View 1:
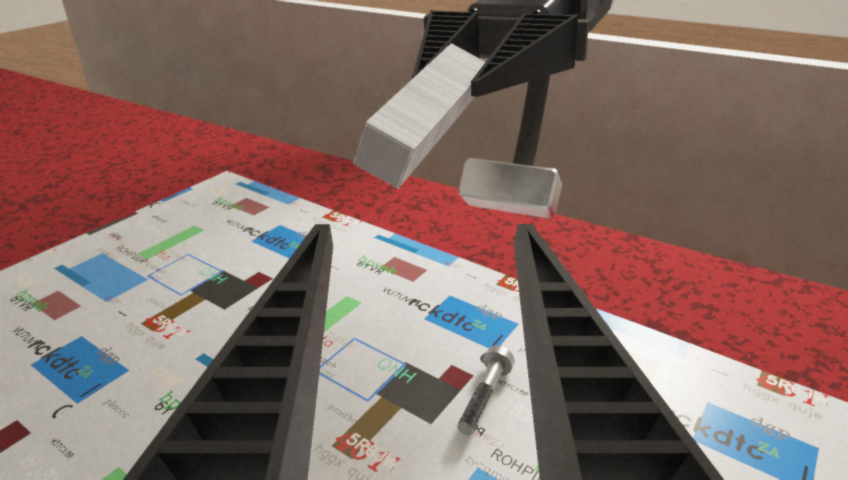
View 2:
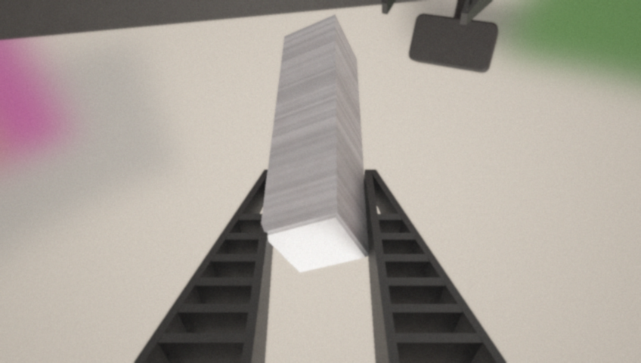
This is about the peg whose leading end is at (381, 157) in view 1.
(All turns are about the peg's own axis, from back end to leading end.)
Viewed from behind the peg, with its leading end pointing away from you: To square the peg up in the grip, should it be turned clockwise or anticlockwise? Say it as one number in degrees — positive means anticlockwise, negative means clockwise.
-26
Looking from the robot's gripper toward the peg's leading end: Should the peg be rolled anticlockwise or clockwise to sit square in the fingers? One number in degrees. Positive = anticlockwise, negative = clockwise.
-26
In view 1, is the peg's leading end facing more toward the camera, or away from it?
toward
